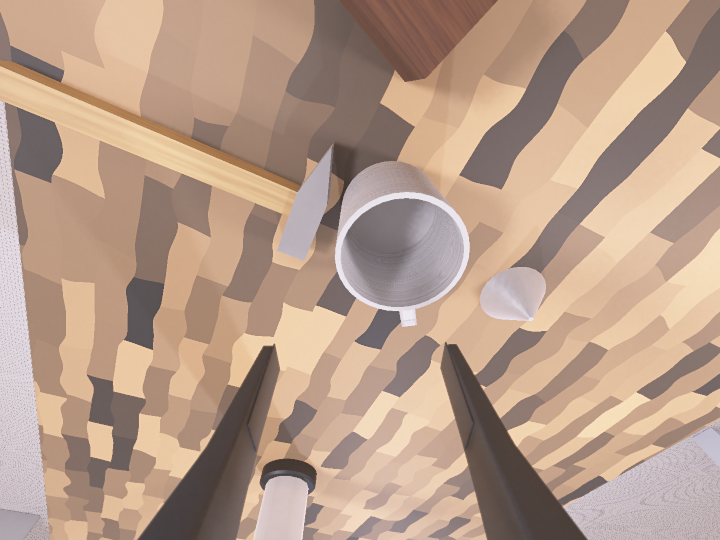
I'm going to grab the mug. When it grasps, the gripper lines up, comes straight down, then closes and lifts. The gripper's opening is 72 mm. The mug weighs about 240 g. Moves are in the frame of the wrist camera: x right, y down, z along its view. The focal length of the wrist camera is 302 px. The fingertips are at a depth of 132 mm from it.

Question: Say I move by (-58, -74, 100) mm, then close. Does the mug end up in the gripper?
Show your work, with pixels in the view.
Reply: Open fingertips: (237, 223) and (331, 222)
Their height above the table: 42 mm
Way in: a finger hits the mug at (335, 258).
Answer: No

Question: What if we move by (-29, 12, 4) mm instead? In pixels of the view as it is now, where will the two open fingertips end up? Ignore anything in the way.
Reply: (216, 379) and (375, 378)

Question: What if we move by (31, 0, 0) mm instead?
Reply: (348, 356) and (513, 355)

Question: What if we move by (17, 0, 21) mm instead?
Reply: (323, 344) and (465, 343)

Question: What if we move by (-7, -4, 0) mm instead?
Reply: (262, 347) and (427, 345)

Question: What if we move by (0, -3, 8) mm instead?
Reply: (282, 344) and (437, 343)

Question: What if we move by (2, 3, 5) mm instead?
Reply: (285, 359) and (444, 358)

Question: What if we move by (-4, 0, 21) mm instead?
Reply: (281, 344) and (423, 343)

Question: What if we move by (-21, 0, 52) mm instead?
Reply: (266, 332) and (384, 331)
